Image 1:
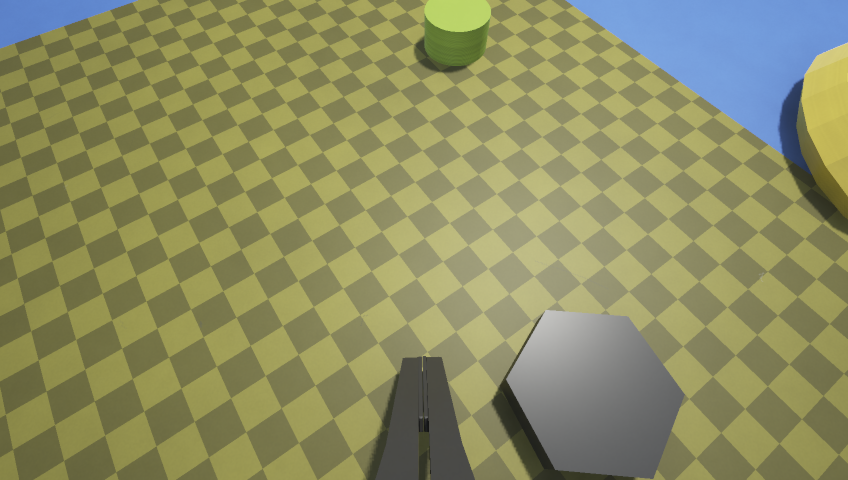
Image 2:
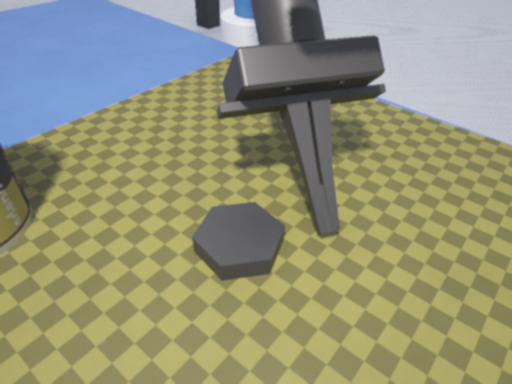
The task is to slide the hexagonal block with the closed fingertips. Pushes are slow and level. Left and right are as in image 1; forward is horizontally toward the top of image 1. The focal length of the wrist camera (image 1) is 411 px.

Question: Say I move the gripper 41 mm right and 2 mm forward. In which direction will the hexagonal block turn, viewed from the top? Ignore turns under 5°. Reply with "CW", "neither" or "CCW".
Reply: CW

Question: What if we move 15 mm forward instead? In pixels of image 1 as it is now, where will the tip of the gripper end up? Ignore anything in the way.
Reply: (422, 319)

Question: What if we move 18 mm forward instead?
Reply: (423, 312)

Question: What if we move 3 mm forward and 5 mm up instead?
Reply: (422, 350)

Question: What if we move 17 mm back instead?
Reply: (422, 415)
